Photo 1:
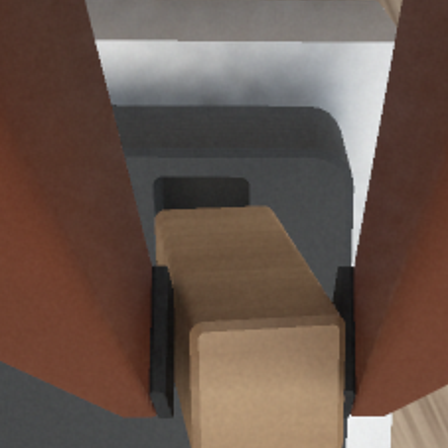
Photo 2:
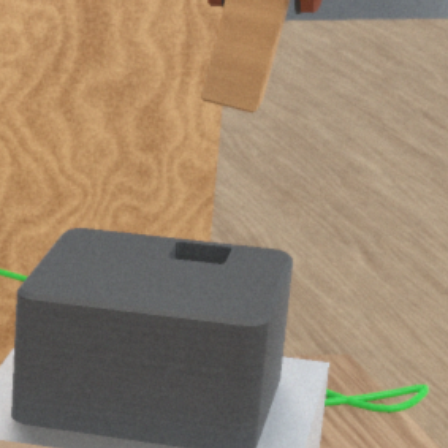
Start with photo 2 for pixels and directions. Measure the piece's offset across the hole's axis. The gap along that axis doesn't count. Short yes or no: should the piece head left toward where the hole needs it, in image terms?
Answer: Yes

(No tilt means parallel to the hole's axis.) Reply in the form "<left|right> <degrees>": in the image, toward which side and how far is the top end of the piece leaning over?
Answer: right 9.4

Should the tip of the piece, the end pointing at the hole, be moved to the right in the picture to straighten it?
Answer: Yes

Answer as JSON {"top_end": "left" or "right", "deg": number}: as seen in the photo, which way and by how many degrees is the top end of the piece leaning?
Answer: {"top_end": "right", "deg": 9.4}

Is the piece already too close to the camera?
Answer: No
